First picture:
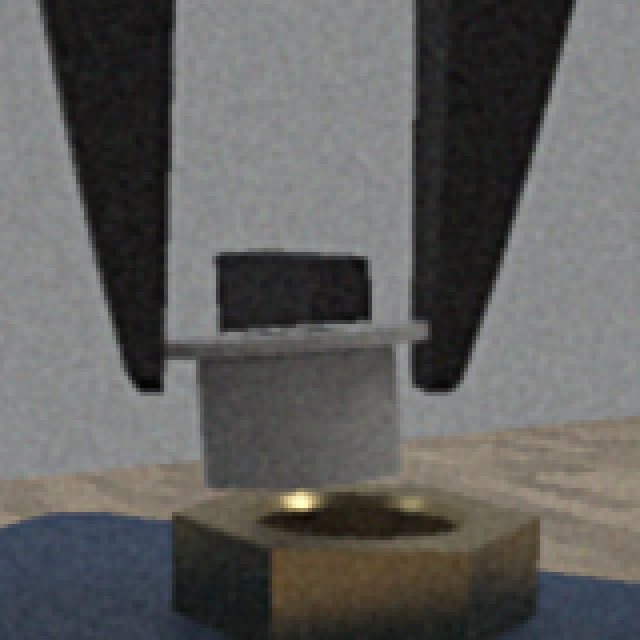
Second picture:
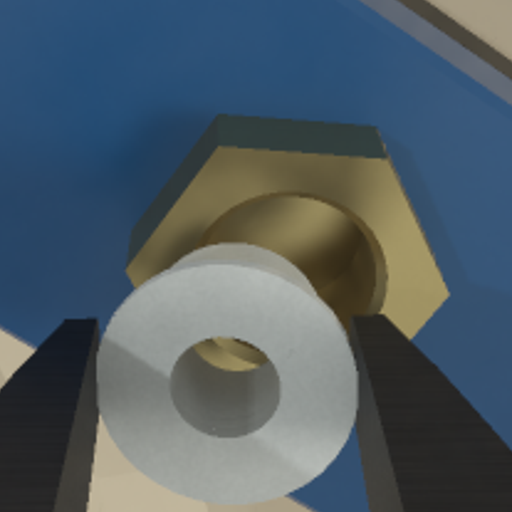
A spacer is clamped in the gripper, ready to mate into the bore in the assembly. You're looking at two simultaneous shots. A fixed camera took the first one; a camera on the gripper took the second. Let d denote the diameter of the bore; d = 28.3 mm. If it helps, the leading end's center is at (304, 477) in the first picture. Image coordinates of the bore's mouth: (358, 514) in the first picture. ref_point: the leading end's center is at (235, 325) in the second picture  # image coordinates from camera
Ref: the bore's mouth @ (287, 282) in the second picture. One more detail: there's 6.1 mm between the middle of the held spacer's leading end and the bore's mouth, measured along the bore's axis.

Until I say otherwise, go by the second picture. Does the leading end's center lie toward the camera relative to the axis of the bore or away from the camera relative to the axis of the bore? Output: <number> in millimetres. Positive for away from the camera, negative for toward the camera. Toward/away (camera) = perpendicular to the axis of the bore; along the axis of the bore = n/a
+3.4
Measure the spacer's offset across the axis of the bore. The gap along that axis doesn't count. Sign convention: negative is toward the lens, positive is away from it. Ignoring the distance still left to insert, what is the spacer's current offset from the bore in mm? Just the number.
3.4
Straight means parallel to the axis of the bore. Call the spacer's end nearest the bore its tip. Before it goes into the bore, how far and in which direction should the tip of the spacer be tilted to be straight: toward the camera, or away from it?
6° toward the camera
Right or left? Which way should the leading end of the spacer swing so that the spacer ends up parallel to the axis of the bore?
Left
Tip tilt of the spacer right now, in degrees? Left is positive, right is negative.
-5°
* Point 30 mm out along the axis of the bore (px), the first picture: (364, 299)
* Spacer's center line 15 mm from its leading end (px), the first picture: (296, 366)
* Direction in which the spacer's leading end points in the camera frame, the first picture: [0.07, 1.00, 0.03]
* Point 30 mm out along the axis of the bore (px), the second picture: (300, 392)
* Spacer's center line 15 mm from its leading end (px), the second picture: (227, 371)
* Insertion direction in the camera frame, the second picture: [0.01, -0.34, 0.94]
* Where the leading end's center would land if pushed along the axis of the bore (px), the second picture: (234, 305)
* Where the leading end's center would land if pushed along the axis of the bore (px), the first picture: (303, 521)
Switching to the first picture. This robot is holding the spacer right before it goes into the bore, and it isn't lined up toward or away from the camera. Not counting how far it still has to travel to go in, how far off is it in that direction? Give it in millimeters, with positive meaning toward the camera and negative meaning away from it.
+5.3 mm
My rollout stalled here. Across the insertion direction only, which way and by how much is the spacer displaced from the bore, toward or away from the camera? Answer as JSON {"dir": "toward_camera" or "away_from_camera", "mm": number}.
{"dir": "toward_camera", "mm": 5.3}
